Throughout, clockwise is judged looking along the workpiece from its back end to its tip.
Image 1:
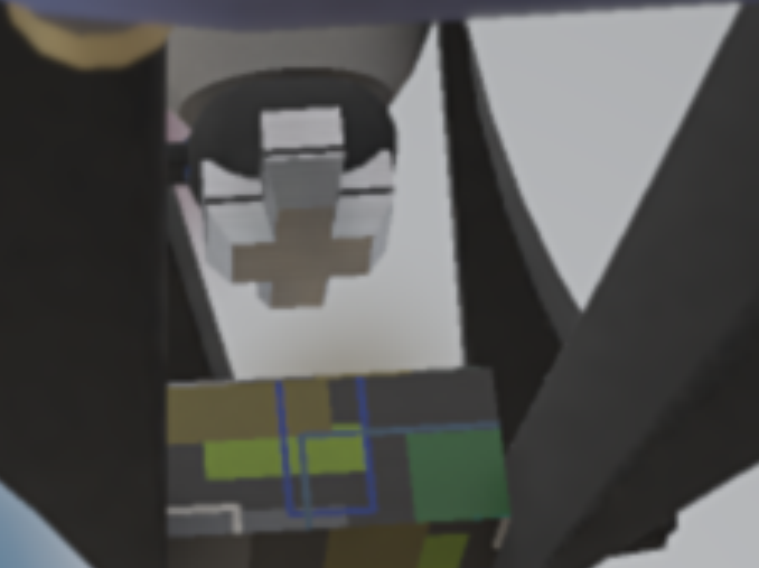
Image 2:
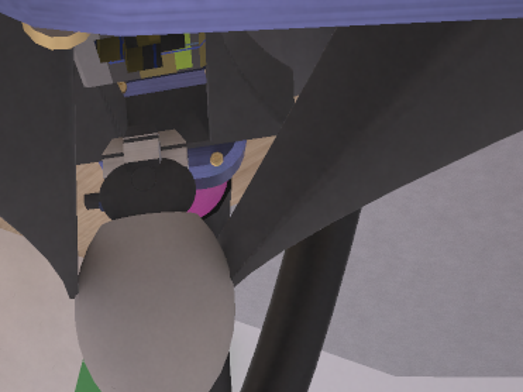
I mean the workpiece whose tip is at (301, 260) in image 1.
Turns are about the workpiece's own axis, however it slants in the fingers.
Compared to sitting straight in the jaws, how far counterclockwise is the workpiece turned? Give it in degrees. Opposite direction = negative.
12
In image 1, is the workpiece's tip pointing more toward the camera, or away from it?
Toward
